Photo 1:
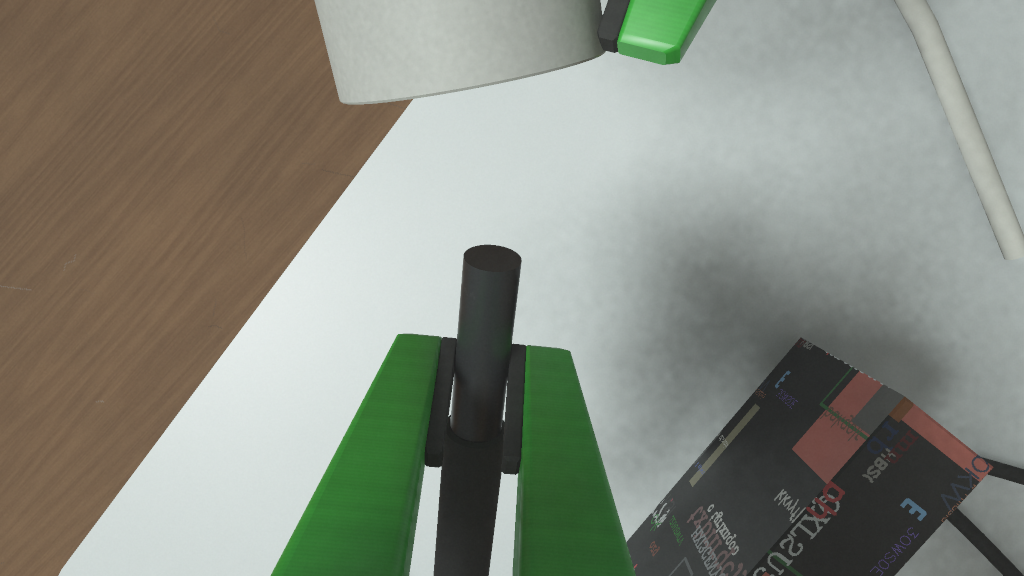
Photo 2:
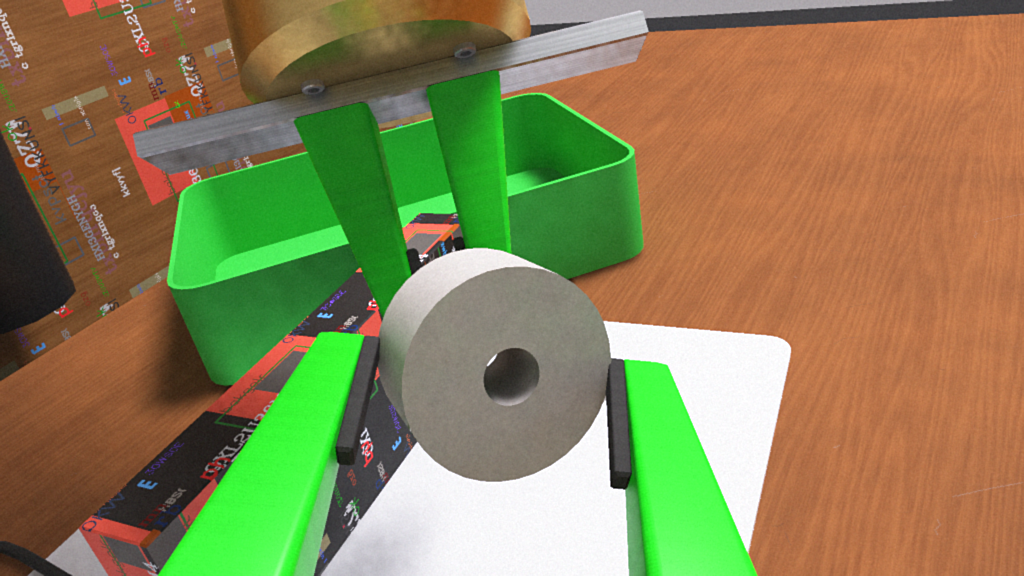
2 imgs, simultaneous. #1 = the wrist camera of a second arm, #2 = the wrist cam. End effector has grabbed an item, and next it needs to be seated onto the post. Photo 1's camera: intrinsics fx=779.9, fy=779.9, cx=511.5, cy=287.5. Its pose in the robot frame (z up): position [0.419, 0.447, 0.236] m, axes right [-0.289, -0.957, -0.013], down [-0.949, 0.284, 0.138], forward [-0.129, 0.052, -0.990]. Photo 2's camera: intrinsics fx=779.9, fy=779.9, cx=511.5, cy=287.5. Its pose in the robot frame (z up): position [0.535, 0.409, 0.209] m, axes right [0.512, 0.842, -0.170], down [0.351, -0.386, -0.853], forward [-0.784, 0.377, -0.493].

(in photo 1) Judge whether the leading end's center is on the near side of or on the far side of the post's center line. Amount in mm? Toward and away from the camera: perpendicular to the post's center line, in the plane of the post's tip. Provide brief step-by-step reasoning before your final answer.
Leading end at [473, 75], post at [492, 257]
Gap along the axis ≈ 26.1 mm
Pushed straight on, it lands at [459, 263]
Its miss has a component of 8.4 px to the near side
Scale that way ≈ 3.3 px/mm
Offset = 8.4 / 3.3 = 2.5 mm
Answer: 2.5 mm to the near side
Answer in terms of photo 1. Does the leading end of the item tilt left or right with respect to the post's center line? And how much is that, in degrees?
16° right
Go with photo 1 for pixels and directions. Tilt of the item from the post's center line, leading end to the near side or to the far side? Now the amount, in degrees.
9° to the near side
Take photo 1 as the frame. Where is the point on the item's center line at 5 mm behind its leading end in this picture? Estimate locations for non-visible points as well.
[465, 33]
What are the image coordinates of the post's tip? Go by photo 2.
[453, 337]
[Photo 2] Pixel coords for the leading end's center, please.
[474, 345]
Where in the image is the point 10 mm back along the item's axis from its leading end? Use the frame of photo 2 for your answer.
[495, 363]
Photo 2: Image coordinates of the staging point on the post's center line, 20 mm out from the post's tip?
[452, 359]
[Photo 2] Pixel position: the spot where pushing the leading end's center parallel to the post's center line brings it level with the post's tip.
[472, 319]
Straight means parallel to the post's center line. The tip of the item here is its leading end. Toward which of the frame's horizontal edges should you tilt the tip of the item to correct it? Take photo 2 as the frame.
Toward the bottom edge
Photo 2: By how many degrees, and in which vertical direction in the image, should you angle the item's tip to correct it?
4° down
